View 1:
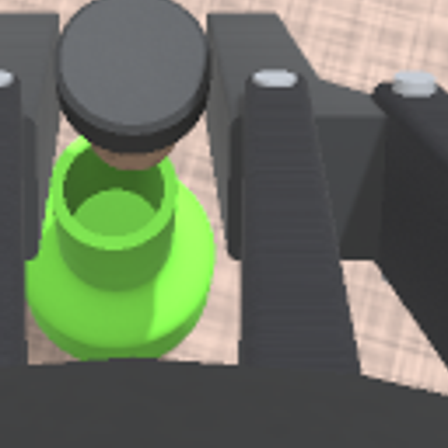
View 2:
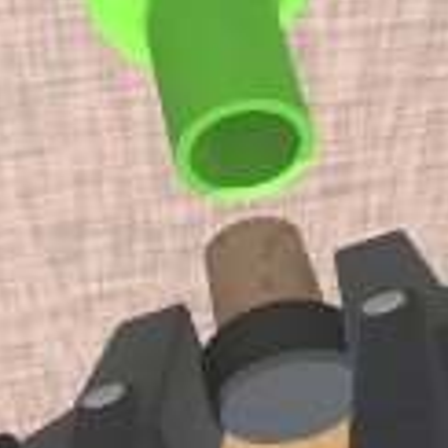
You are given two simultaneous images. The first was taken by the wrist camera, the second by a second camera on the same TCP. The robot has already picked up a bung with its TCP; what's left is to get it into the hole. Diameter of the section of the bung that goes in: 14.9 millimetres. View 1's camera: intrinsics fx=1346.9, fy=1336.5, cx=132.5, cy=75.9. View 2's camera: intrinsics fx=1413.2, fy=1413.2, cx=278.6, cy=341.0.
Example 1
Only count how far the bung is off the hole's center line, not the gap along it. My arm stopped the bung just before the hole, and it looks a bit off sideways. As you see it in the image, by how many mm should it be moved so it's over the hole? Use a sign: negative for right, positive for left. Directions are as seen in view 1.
+3 mm
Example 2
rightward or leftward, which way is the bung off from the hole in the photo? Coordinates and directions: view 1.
rightward
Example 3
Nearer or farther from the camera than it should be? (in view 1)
farther
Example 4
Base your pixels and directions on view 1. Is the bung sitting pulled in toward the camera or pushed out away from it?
Pushed out away from the camera, 5 mm.
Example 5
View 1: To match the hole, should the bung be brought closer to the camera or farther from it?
Closer
